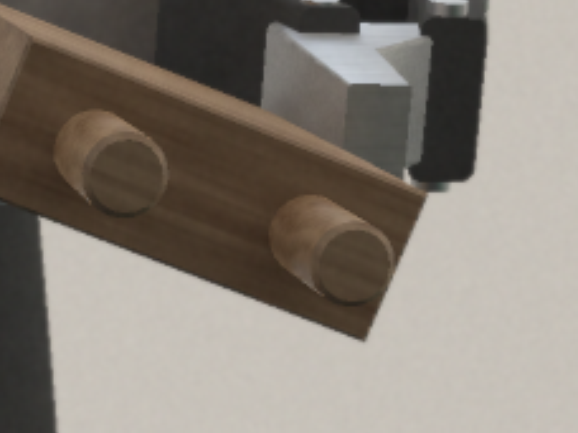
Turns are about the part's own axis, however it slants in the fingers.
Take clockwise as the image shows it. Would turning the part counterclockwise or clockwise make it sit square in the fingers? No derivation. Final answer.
Counterclockwise
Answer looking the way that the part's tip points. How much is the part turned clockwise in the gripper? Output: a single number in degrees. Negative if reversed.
-21
